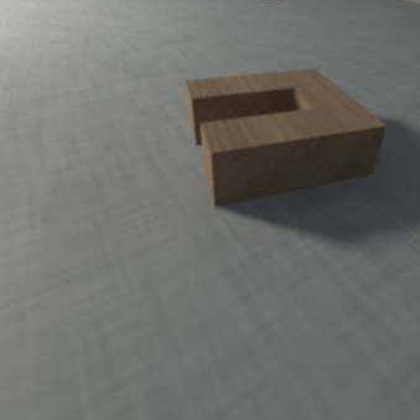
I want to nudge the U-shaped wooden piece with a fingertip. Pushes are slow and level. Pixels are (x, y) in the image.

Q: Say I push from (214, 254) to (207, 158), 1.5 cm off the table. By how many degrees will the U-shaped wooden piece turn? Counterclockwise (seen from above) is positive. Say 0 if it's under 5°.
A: -17
